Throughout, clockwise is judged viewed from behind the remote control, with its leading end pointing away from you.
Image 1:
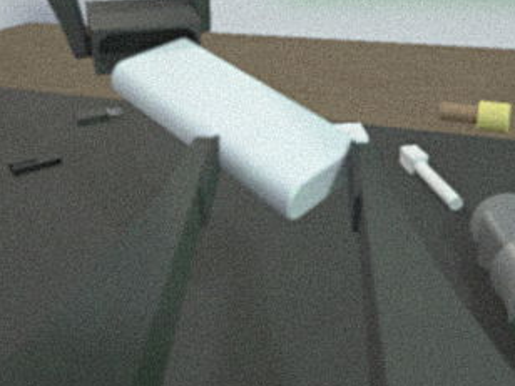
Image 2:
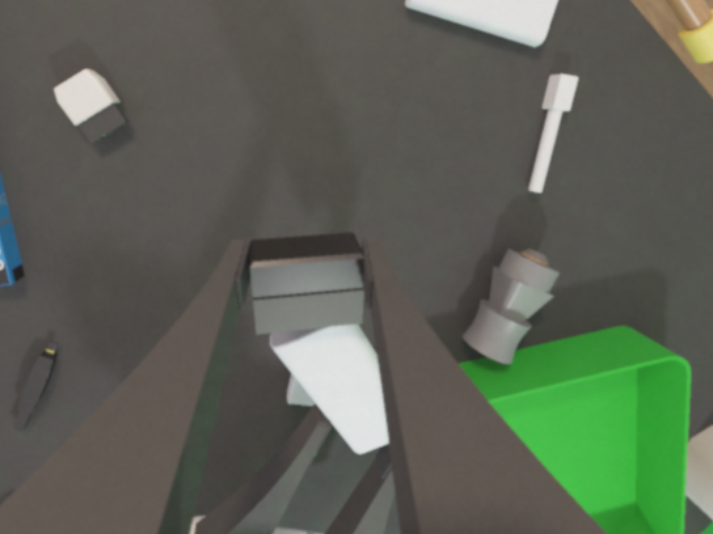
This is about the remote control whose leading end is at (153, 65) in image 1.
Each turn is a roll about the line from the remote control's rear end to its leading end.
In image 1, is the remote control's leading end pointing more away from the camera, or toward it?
away

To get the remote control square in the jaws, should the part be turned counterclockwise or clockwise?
counterclockwise
